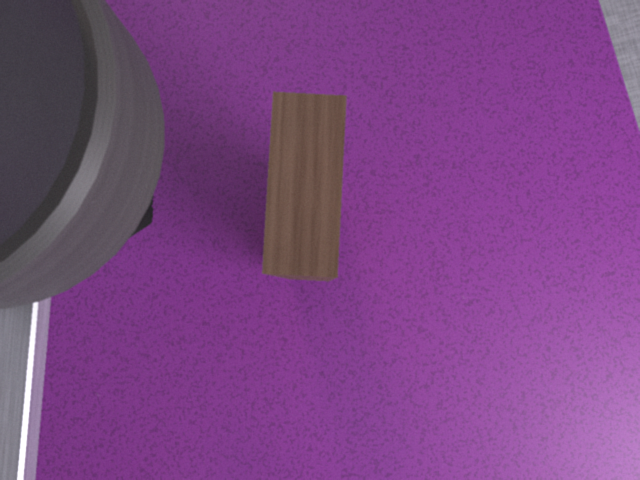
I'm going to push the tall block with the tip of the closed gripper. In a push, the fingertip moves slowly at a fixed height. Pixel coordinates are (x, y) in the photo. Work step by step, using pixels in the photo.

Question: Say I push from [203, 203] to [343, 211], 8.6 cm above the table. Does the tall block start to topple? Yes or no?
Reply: Center of mass: [309, 215]
The push is 8.6 cm up, and the edge of the base is 0.9 cm past the center of mass.
Tipping takes table friction over about 0.1, and most tables have more.
Answer: Yes
